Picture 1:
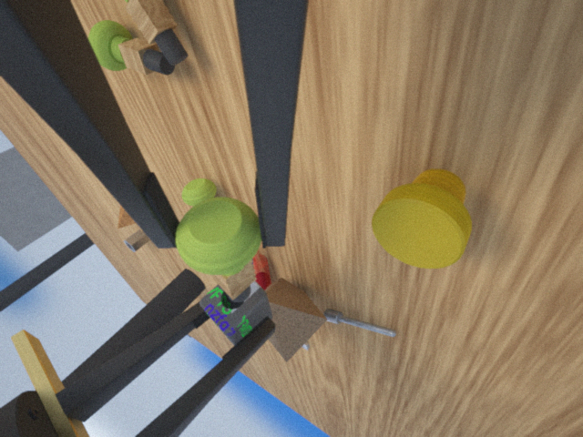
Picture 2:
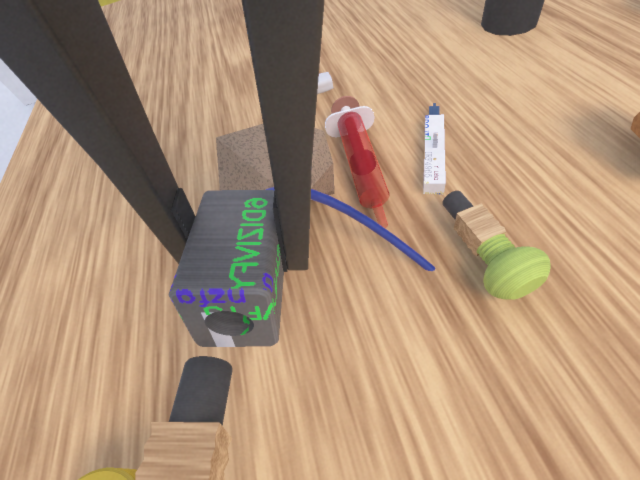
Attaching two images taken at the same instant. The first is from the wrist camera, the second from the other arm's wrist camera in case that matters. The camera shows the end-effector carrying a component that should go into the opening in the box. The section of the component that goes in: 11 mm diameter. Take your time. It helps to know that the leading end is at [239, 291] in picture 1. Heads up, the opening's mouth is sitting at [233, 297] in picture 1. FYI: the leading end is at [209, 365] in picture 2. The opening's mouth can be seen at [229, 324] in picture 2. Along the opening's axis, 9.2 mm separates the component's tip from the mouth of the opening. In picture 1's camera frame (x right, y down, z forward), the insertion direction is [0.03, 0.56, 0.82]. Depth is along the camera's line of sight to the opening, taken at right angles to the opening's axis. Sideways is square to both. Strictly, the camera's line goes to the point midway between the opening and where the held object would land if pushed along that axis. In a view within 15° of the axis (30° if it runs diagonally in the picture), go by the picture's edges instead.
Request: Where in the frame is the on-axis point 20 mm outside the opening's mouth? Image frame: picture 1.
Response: [224, 280]

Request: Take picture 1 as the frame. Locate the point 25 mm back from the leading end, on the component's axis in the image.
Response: [231, 267]

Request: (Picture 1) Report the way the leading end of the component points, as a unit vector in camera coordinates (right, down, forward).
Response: [-0.01, 0.57, 0.82]

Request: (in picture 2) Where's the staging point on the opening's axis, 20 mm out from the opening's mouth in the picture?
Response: [213, 410]

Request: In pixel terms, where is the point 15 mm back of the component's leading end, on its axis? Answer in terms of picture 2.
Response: [193, 437]

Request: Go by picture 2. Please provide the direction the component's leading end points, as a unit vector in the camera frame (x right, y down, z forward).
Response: [0.01, -0.75, 0.66]

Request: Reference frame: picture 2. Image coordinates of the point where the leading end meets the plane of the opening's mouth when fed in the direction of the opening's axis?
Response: [216, 329]

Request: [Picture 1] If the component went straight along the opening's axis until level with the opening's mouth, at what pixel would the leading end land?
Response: [242, 298]

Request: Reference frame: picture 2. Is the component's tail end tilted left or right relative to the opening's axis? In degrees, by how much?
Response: 1 degree left

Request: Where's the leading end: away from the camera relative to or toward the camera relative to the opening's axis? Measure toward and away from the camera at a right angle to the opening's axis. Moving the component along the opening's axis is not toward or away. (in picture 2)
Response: away
